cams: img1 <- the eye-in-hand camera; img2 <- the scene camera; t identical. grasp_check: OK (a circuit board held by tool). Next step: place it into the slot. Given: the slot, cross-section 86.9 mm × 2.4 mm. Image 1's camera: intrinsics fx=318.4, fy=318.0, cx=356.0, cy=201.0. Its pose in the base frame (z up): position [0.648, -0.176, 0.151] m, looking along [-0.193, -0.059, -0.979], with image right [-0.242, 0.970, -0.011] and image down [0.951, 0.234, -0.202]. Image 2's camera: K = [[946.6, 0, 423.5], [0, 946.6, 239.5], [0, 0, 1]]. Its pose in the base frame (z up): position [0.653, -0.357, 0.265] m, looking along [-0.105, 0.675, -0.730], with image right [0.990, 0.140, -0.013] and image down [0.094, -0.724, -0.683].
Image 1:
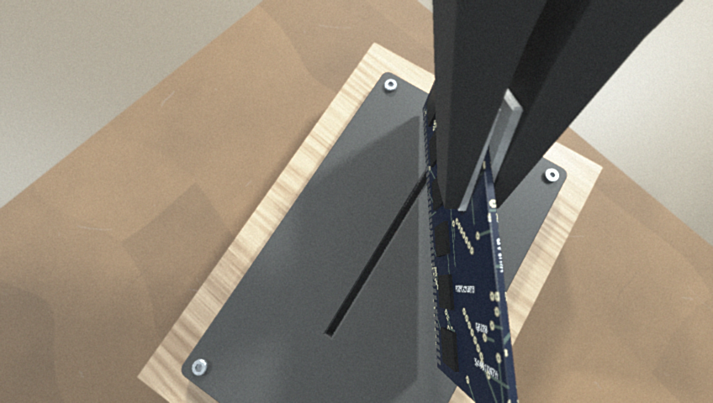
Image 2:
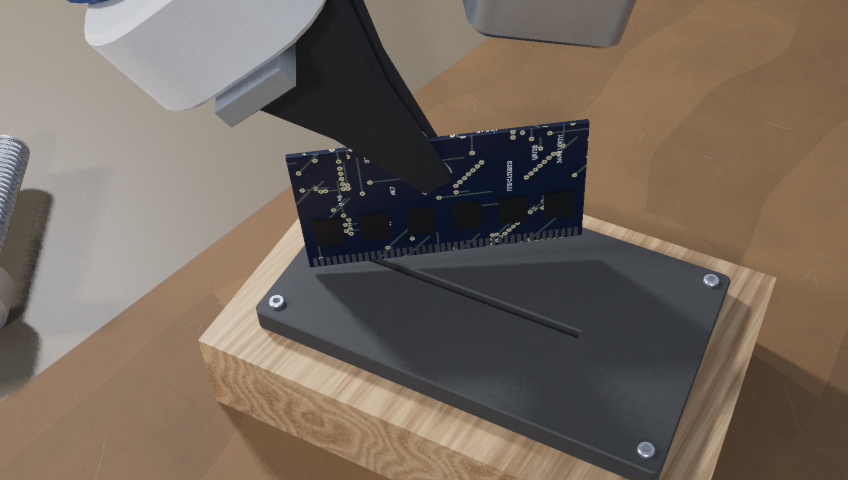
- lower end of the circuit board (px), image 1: x=431, y=224
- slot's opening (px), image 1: x=397, y=223
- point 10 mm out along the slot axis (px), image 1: x=401, y=219
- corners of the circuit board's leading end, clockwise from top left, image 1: x=422, y=113, x=427, y=113, x=442, y=359, x=436, y=359
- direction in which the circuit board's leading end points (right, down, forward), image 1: [-0.02, 0.25, 0.97]
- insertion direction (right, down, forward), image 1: [0.01, 0.20, 0.98]
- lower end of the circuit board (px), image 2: x=446, y=249
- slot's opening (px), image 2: x=446, y=285
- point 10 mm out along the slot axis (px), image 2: x=447, y=263
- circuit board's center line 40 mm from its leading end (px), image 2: x=438, y=152
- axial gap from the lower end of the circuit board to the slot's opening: 4.5 mm
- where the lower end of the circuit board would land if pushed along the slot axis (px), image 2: x=445, y=259
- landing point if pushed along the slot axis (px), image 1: x=428, y=226
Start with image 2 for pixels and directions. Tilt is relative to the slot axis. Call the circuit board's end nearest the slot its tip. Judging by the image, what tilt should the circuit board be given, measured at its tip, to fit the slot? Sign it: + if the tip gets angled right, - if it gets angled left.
-3°
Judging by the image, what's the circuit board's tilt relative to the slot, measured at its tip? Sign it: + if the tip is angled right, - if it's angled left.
3°
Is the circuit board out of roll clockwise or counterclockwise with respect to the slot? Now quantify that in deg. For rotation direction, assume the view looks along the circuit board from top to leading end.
counterclockwise, 32 deg
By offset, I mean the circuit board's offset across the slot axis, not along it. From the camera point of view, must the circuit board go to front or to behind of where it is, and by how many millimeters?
To front, 10.8 mm
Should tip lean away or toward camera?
away
